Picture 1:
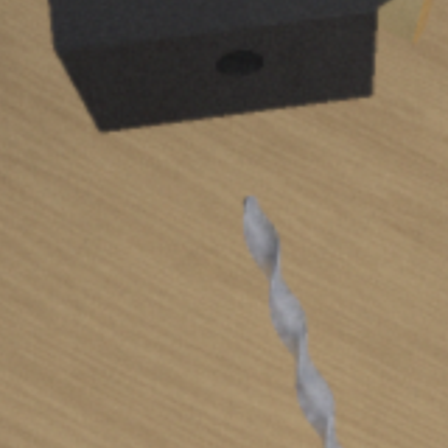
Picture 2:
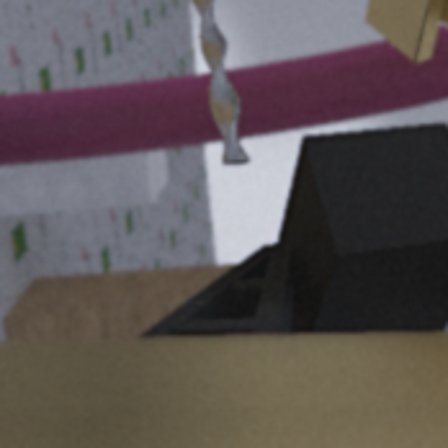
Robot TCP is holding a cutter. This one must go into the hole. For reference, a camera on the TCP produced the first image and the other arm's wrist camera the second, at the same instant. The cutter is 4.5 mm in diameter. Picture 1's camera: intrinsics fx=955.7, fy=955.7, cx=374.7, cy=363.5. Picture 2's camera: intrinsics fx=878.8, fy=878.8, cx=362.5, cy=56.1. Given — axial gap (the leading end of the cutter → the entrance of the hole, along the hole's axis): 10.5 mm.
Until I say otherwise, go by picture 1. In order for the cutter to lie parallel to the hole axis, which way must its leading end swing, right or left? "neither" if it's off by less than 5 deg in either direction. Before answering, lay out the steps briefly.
Leading end at (250, 202)
30 mm back along its center line: (319, 410)
If it were straight, that would be at (281, 418)
The difference has a component of 38.7 px right
At about 7.78 px/mm, that's 38.7 / 7.78 = 5.0 mm
Its back end leans asin(5.0 / 30) = 10° that way, so its leading end points left
Answer: Right

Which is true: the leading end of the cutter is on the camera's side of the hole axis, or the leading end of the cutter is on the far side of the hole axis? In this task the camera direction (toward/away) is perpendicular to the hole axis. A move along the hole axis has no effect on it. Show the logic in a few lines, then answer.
Picture 1: leading end at (250, 202), hole at (240, 63)
Picture 2: leading end at (236, 162), hole at (368, 199)
Let g be the gap along the axis, d the offset away from picture 1's camera, and s the offset to the right in picture 1
s ≈ -1.3 mm
In picture 1 it looks 17.8 mm out along the axis: 0.86 g + 0.5 d = 17.8
In picture 2 it looks -16.6 mm across the axis (right is positive): -0.93 d + 0.36 s = -16.6
Solving: g = 10.6 mm, d = 17.3 mm
Answer: Far side

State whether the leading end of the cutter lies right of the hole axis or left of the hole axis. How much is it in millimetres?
Left, 1.3 mm

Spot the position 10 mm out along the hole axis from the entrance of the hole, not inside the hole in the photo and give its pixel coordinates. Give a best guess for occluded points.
(251, 140)

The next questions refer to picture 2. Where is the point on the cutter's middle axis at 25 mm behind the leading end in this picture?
(210, 29)

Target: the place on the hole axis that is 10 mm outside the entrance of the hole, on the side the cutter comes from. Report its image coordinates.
(350, 146)

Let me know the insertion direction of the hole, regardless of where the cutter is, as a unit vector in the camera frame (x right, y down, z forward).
[0.28, 0.70, -0.65]

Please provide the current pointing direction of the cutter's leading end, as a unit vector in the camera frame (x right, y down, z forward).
[0.25, 0.81, -0.53]

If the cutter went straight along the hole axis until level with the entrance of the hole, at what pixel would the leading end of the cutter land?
(250, 221)

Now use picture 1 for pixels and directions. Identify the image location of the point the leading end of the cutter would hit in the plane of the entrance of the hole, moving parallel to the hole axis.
(239, 131)

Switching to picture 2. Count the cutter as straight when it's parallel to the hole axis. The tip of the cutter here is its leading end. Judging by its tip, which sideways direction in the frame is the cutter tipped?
Left

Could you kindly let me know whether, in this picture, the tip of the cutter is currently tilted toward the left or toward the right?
The tip is tilted toward the left.
